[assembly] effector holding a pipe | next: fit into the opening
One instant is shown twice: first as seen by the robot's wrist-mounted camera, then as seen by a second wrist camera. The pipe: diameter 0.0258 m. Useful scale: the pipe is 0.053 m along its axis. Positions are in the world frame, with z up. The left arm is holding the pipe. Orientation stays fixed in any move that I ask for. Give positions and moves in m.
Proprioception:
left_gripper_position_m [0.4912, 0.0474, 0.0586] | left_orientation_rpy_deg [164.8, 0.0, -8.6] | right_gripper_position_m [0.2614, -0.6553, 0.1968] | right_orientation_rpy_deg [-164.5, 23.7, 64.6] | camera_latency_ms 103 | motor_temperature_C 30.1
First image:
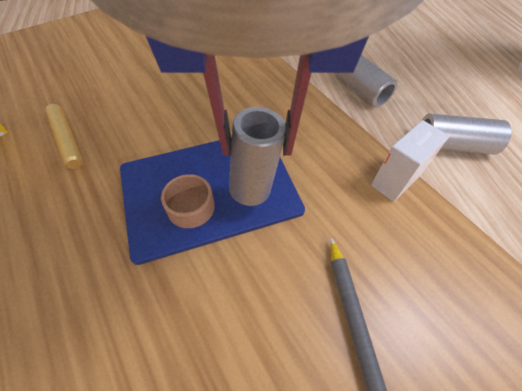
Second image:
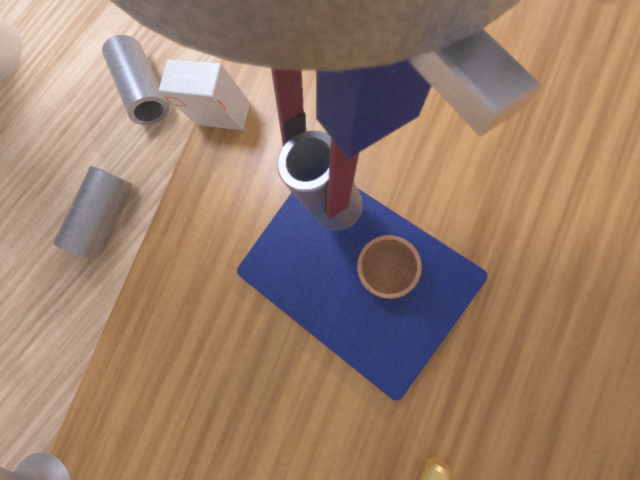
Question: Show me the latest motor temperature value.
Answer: 30.1 C

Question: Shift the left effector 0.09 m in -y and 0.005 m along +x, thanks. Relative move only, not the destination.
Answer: [0.0050, -0.0900, 0.0000]
